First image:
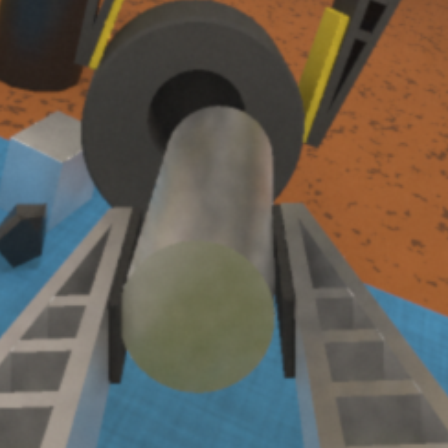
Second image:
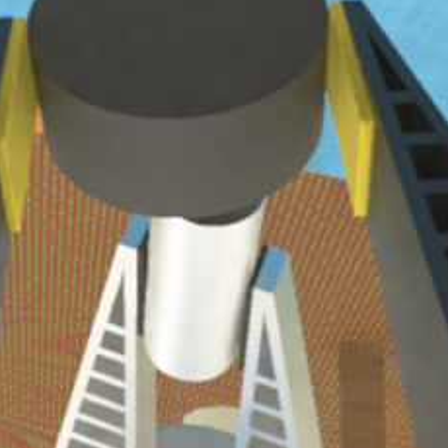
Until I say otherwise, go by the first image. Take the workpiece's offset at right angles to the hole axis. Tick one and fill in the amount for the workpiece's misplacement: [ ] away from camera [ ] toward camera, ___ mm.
Away from camera, 3.0 mm
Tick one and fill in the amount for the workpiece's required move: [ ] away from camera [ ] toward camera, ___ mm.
Toward camera, 3.0 mm
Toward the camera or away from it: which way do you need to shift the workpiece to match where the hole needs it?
Toward
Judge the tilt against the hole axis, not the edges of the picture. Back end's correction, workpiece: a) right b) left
a
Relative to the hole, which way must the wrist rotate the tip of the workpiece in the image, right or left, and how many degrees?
Left, 7 degrees
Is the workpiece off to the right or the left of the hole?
It's off to the right.
